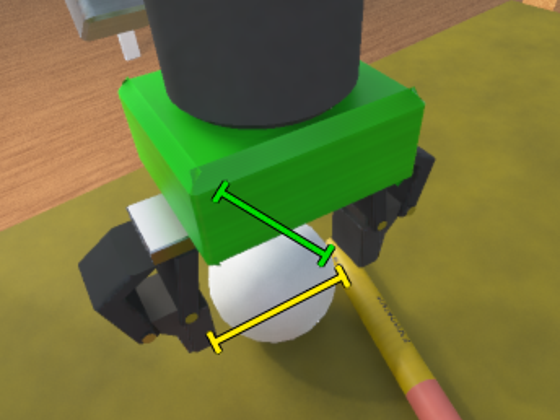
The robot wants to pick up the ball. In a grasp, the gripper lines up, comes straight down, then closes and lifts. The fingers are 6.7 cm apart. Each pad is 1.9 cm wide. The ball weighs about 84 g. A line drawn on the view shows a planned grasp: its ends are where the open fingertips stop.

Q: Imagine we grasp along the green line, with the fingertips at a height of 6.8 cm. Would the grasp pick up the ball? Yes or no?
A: No
